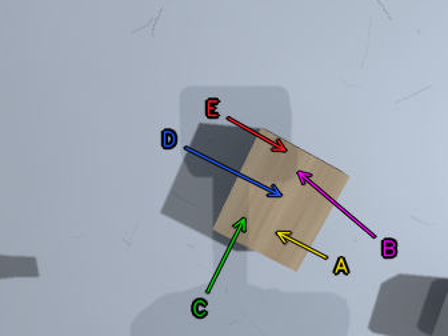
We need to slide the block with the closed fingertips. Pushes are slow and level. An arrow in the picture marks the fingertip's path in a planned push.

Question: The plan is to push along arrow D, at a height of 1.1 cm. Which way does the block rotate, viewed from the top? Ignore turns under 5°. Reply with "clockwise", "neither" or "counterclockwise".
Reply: neither

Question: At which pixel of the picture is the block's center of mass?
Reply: (280, 197)

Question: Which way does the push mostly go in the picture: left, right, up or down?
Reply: right
